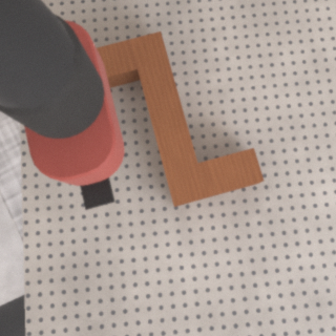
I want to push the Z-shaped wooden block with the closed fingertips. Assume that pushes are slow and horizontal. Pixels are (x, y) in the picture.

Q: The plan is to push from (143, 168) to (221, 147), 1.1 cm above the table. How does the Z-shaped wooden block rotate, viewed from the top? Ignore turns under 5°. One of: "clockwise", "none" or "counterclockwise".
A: counterclockwise
